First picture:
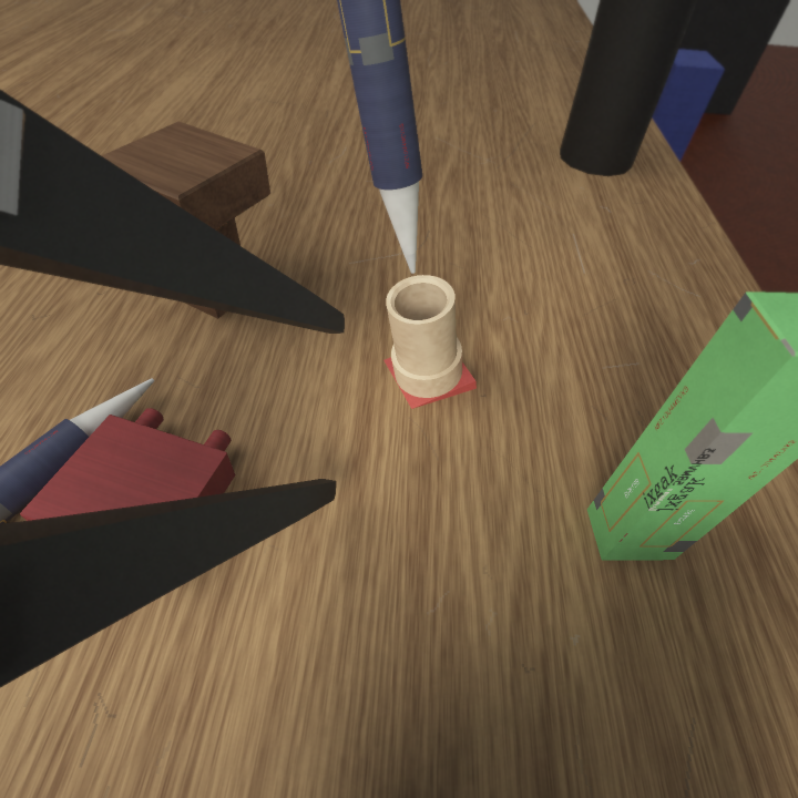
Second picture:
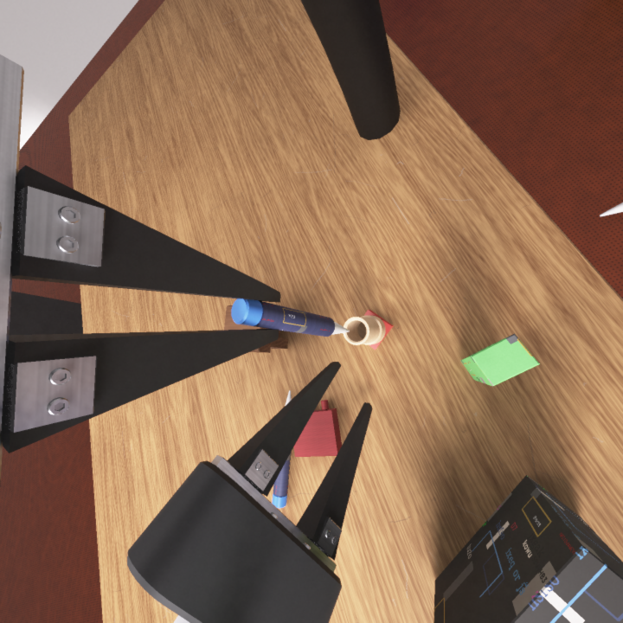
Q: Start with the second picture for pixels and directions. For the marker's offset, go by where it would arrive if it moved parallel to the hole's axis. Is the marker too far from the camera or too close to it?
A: Too far from the camera, by 1.8 mm.

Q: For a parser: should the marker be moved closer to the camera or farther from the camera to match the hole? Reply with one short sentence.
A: It should be moved closer to the camera.

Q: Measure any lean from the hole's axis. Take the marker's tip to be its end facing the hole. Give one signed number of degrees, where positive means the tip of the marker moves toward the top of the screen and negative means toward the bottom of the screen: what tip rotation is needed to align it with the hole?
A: 8

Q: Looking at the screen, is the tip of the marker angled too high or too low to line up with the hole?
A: Too low

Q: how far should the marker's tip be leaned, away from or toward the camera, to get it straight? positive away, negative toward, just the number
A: +7°
